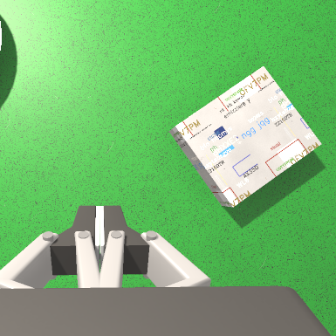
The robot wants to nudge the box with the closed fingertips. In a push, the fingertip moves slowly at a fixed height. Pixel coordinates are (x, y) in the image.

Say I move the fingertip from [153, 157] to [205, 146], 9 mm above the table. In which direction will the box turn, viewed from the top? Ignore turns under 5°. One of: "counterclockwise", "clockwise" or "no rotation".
no rotation
